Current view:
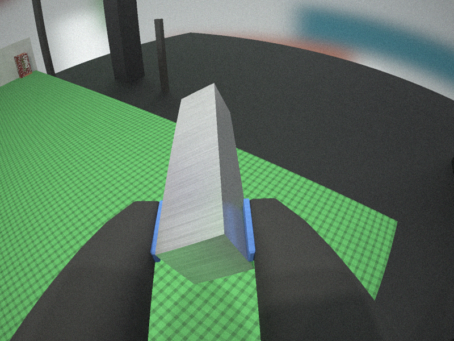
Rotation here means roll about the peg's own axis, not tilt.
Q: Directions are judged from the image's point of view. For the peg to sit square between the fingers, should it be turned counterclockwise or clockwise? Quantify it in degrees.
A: Clockwise, 25 degrees
